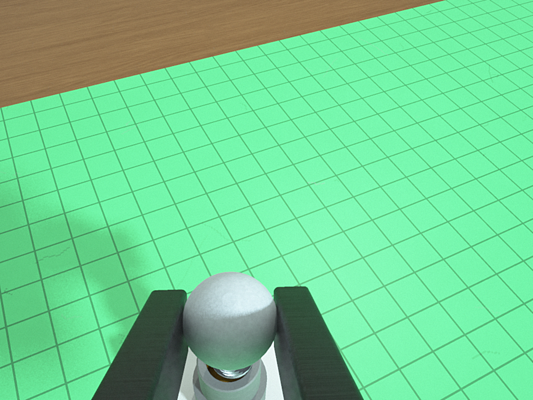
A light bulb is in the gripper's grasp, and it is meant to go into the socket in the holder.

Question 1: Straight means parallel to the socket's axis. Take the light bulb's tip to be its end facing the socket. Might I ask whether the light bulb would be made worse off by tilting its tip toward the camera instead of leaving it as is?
No

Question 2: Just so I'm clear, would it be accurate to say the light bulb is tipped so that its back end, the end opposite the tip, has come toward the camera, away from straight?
Yes

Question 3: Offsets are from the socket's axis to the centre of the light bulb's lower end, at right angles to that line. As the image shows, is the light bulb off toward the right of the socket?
Yes

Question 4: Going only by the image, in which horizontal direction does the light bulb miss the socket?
Rightward

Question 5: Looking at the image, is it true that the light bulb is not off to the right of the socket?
No
